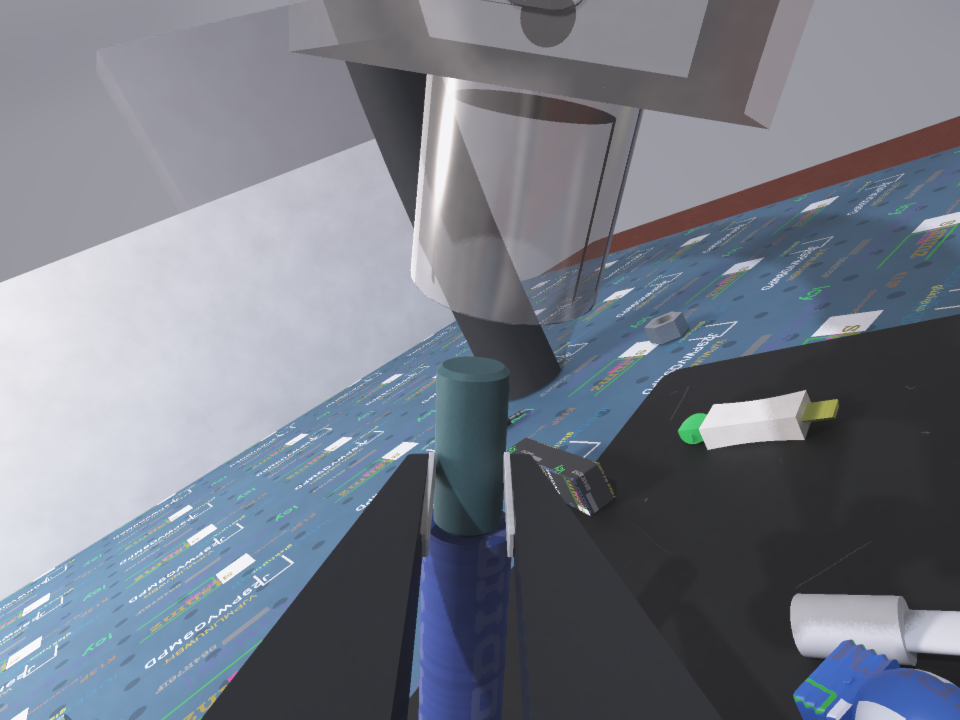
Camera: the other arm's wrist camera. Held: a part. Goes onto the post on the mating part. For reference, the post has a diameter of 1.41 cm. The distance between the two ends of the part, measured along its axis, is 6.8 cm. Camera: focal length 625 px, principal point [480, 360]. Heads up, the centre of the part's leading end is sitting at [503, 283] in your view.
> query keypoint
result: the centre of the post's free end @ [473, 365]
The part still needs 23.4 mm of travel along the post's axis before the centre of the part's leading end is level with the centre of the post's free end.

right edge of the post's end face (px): [504, 366]
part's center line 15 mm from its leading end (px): [528, 134]
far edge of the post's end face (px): [474, 356]
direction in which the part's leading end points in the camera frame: [-0.13, 0.86, 0.50]
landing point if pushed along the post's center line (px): [493, 486]
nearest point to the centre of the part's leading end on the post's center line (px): [478, 239]
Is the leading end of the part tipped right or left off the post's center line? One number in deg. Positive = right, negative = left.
-5.6
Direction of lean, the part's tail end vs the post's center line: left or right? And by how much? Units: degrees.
5.6 degrees right
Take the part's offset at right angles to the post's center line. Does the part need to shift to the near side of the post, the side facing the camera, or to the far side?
far
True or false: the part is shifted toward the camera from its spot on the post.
True
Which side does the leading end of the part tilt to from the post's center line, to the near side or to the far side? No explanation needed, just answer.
far side
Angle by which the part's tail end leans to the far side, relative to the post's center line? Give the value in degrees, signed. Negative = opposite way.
-14.2
